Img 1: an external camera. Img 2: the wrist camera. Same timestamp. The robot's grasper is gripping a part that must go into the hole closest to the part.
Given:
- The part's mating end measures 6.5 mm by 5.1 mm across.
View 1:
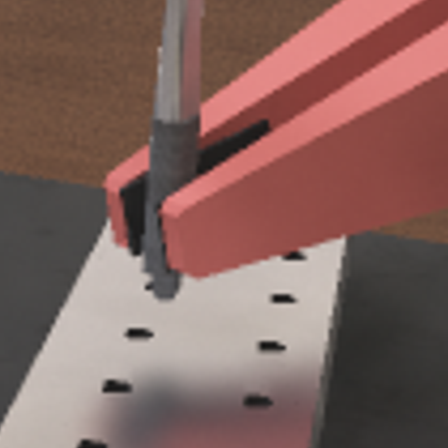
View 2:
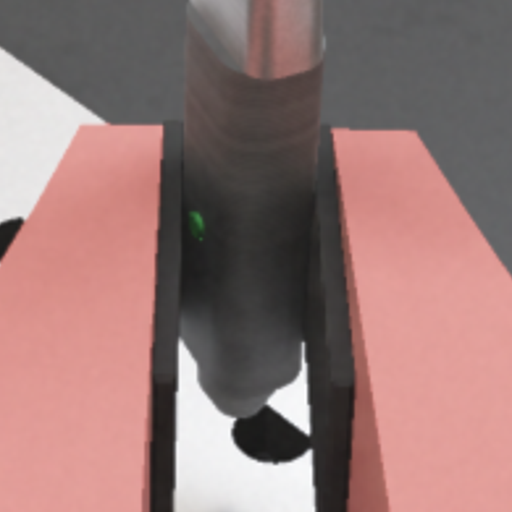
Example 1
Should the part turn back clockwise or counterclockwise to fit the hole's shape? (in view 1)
counterclockwise
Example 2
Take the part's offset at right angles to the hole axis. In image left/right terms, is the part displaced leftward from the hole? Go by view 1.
No
